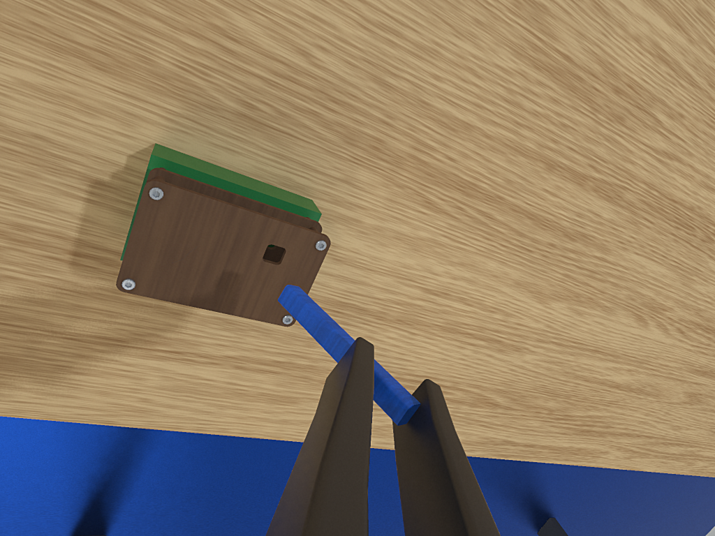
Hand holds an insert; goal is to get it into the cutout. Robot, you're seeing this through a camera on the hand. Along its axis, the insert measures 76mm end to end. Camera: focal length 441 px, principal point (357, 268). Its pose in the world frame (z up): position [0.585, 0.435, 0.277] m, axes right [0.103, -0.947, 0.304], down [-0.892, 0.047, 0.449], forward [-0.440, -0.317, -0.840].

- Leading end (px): (288, 294)
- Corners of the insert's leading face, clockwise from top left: (286, 284), (300, 287), (290, 303), (276, 301)
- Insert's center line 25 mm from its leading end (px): (322, 327)
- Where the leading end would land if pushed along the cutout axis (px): (274, 253)
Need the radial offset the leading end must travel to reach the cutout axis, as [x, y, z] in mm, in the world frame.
[-0.8, 0.3, 0.0]
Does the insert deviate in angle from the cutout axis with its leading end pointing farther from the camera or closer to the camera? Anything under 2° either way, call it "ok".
Closer
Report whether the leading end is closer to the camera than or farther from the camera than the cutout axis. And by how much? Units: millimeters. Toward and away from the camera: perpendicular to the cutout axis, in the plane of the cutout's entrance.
1 mm closer
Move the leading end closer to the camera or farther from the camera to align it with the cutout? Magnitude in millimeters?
1 mm farther
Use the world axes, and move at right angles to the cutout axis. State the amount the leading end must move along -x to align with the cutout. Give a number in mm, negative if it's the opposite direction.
+1
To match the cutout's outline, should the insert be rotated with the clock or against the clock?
against
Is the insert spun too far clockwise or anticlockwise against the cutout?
clockwise
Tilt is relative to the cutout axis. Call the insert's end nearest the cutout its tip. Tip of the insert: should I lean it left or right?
Right.
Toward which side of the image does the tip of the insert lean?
Left
